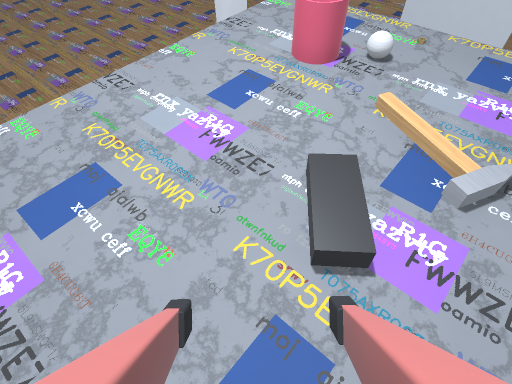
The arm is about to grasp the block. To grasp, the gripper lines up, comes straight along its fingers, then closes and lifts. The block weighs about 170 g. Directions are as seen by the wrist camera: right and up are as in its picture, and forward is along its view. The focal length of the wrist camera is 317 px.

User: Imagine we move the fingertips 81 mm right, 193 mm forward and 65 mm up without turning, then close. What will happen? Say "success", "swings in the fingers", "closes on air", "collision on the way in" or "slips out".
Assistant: success

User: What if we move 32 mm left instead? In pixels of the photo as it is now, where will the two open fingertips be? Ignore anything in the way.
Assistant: [125, 315] and [262, 312]

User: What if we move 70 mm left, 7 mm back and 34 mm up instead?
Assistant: [34, 245] and [177, 242]

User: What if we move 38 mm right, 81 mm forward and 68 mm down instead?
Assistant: [266, 365] and [355, 363]
